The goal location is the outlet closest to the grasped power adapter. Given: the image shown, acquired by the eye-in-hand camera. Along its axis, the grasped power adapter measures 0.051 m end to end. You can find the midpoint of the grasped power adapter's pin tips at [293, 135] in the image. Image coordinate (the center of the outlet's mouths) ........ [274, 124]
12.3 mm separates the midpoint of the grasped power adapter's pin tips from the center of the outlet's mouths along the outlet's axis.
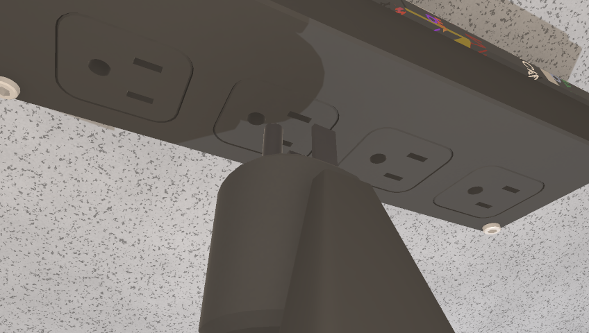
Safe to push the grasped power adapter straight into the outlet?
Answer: No. Turn the grasped power adapter 4° anticlockwise, as seen from its tail end. Move the grasped power adapter 5.4 mm to the left and 10.1 mm further from the camera. Then guide it straight in.
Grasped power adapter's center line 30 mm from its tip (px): [292, 241]
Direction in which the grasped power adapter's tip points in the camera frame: [0.01, -0.82, 0.58]
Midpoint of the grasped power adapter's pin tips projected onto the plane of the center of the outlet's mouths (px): [294, 101]
